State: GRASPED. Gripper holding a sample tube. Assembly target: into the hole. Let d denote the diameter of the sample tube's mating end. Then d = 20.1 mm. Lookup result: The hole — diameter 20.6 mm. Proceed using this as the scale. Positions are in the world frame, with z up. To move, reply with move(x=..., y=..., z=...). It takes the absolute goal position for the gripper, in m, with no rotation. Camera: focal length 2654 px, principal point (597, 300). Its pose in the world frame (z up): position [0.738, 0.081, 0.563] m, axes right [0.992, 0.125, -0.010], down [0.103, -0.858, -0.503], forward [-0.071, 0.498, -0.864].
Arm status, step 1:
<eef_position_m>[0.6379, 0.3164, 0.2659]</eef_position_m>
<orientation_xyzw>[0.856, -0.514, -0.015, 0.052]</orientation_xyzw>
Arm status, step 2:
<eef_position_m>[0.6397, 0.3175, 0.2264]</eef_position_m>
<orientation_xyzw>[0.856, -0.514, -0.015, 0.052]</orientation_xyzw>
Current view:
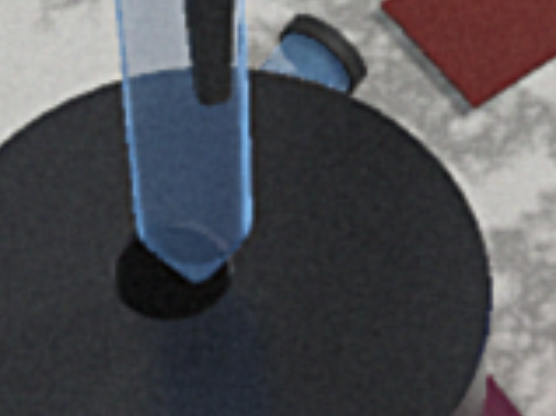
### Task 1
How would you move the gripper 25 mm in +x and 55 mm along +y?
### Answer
move(x=0.6647, y=0.3725, z=0.2264)

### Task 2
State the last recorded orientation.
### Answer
[0.856, -0.514, -0.015, 0.052]

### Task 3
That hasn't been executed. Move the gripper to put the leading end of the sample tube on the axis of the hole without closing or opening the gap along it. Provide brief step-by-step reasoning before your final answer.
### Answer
Now at [0.6397, 0.3175, 0.2264]
Move by [-0.0048, 0.0002, 0.0004]
x: 0.6397 - 0.0048 = 0.6349
y: 0.3175 + 0.0002 = 0.3177
z: 0.2264 + 0.0004 = 0.2268
Answer: move(x=0.6349, y=0.3177, z=0.2268)
